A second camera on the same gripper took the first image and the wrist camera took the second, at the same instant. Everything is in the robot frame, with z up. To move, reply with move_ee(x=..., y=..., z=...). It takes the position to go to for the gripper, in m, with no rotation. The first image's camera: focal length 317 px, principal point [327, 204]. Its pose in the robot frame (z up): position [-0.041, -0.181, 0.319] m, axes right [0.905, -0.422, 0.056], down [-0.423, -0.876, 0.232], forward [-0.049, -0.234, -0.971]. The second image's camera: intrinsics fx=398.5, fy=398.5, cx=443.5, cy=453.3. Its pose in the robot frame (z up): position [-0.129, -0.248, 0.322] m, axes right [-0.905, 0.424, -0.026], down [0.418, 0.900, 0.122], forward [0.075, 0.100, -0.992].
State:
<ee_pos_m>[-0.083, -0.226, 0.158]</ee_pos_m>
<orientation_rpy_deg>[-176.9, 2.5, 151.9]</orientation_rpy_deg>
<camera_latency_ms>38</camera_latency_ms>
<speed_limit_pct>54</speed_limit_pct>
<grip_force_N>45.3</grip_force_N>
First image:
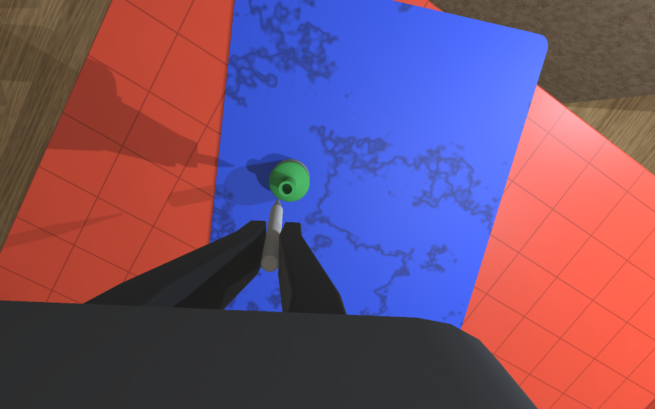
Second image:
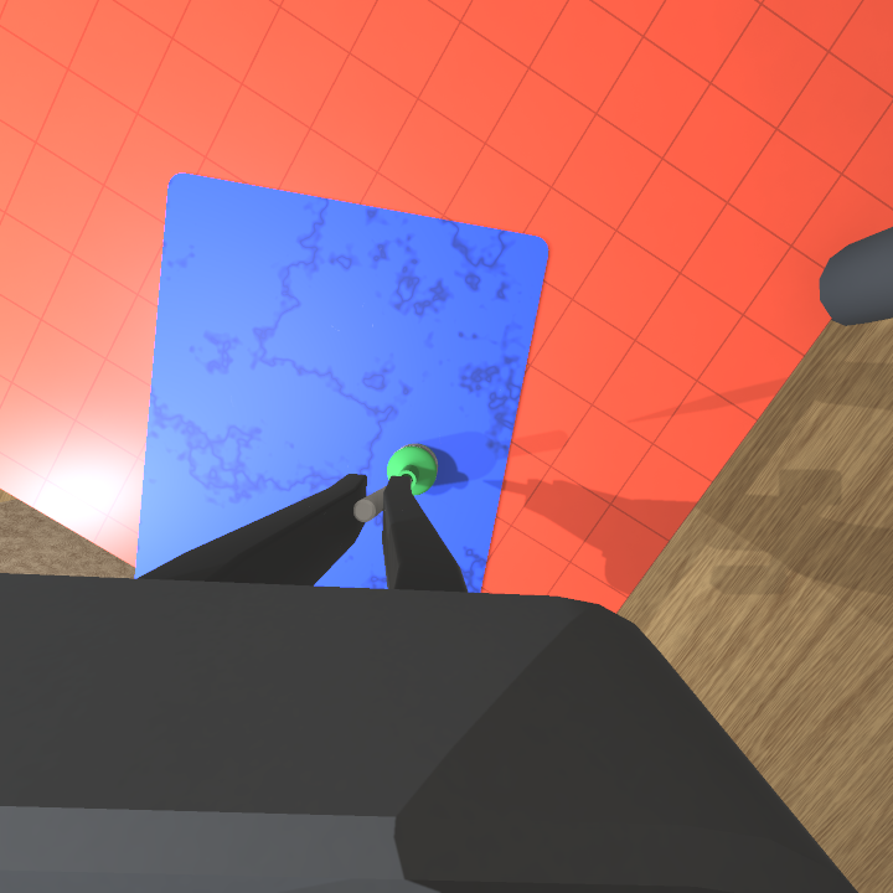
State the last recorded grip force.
45.3 N
